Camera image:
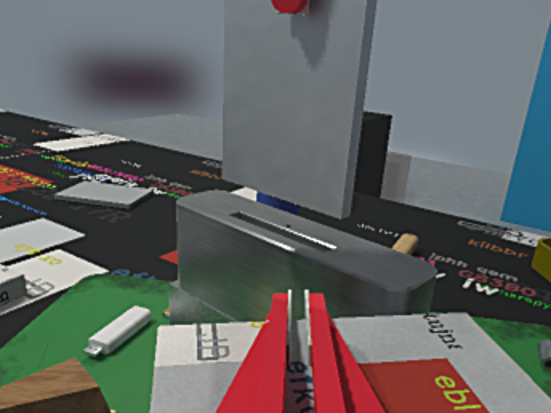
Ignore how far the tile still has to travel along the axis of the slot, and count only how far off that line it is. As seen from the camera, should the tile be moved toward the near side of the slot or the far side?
far
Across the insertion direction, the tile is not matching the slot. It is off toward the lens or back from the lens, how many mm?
Toward the lens, 39.7 mm.
